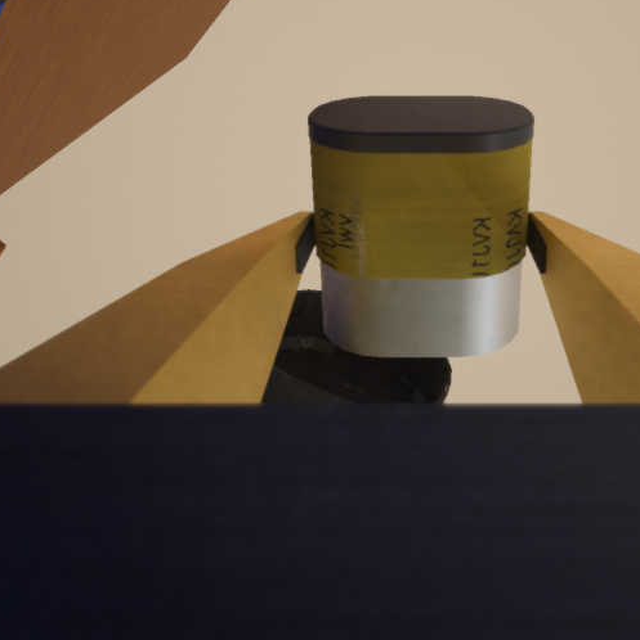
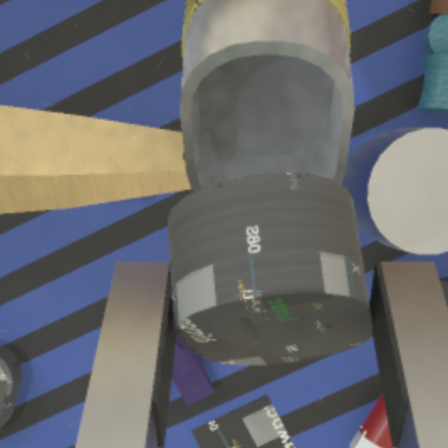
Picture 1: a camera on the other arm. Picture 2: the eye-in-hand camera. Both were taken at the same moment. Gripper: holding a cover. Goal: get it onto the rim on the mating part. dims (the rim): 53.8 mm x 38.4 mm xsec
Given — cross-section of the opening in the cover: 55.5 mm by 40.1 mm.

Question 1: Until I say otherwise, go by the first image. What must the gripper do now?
Tilt the cover's rear end 17 degrees to the right and 7 degrees nearer to the camera, pivoting on its leading end. Turn it 12 degrees clockwise, as seen from its rear end. Move the cover 18.9 mm to the right and 1.6 mm nearer to the camera. Then slide it straight on.
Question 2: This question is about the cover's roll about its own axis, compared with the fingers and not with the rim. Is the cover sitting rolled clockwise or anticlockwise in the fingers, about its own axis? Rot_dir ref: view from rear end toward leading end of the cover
Anticlockwise
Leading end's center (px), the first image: [354, 347]
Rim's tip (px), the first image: [421, 317]
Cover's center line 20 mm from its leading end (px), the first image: [336, 399]
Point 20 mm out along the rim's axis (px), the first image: [421, 378]
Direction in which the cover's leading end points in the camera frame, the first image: [0.29, -0.87, -0.40]
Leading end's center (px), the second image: [267, 230]
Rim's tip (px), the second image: [266, 143]
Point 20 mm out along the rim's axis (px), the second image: [267, 207]
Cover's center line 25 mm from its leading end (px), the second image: [278, 328]
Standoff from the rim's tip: 10.1 mm
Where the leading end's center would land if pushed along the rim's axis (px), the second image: [267, 200]
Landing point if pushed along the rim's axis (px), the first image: [353, 316]
